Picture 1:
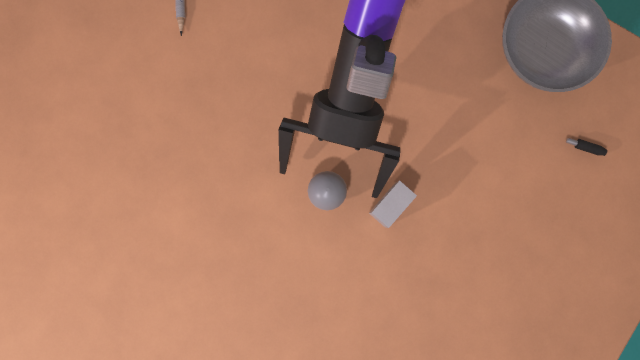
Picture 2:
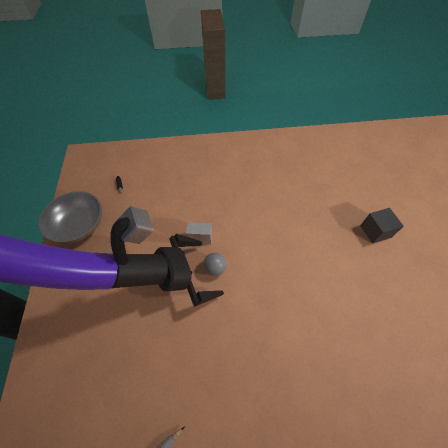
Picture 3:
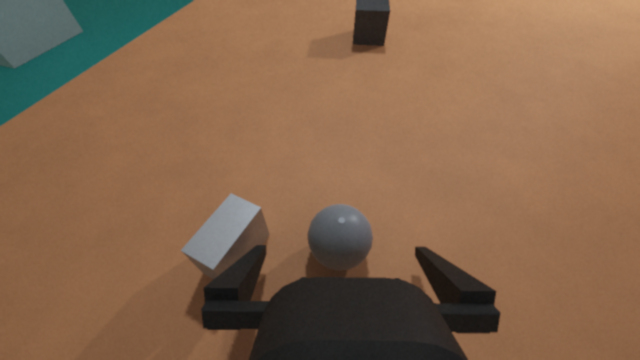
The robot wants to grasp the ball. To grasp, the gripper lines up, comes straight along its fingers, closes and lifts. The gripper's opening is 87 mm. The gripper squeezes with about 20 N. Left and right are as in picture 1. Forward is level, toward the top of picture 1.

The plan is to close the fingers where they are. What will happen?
It's held firmly, and lifts cleanly.
